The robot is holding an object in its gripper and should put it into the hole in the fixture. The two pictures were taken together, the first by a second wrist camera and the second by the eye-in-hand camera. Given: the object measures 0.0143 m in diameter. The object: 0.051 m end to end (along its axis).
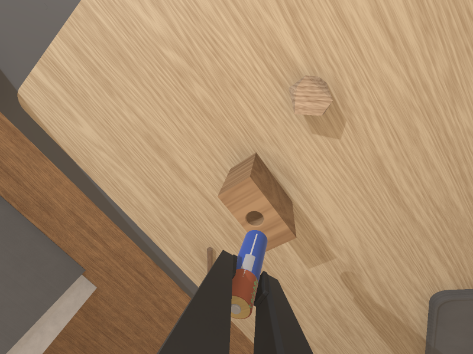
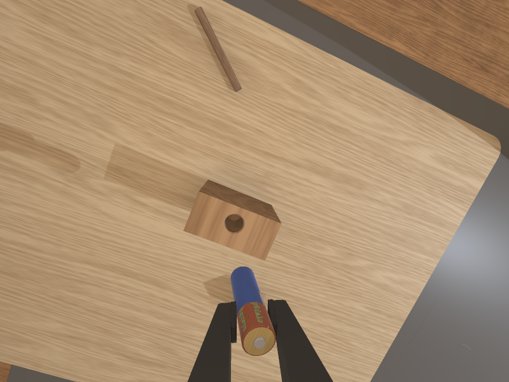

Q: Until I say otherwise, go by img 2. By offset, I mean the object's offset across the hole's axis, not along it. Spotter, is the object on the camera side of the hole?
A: No
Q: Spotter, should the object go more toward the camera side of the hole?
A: Yes
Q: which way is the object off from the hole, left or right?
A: right
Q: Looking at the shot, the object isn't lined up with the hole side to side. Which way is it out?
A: Right
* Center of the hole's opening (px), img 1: [254, 219]
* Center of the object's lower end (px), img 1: [256, 239]
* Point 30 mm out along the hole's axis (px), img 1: [251, 242]
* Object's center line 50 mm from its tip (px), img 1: [235, 307]
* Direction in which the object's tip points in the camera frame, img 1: [0.26, -0.35, 0.90]
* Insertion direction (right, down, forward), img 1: [0.16, -0.41, 0.90]
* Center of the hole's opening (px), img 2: [233, 223]
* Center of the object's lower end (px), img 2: [242, 277]
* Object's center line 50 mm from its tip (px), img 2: [259, 341]
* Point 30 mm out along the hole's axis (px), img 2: [233, 238]
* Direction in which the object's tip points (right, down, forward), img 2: [-0.18, -0.19, 0.97]
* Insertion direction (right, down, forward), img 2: [-0.06, -0.19, 0.98]
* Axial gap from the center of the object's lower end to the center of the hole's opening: 47.3 mm
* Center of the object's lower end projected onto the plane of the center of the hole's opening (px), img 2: [241, 245]
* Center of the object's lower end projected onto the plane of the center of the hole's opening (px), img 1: [260, 201]
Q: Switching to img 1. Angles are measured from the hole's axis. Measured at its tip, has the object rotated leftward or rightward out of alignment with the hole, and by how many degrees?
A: Rightward, 6°
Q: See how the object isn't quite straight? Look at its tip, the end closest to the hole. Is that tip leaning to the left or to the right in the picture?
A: Right
